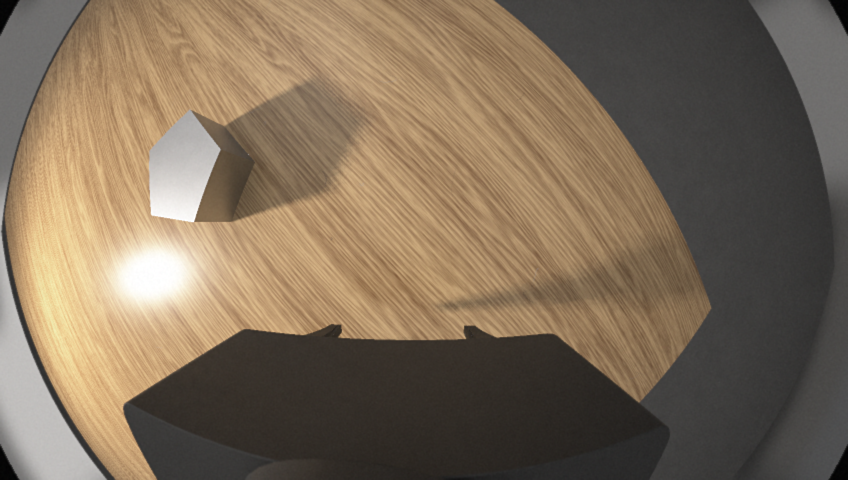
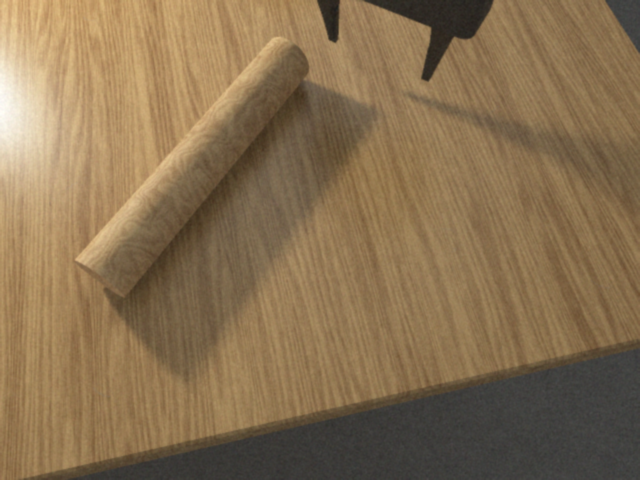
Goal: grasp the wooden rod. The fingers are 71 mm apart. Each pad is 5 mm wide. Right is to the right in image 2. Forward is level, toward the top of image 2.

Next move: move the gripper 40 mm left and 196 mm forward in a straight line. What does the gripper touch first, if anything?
The pentagonal solid steel block
